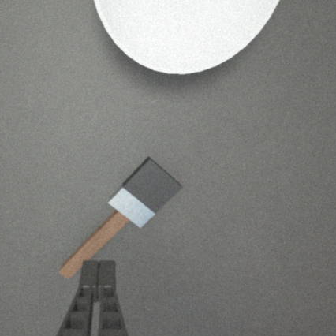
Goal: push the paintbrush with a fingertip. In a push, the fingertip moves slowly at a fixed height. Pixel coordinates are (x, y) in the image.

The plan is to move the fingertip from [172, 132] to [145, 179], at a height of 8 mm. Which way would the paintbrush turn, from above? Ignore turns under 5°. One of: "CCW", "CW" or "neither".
neither
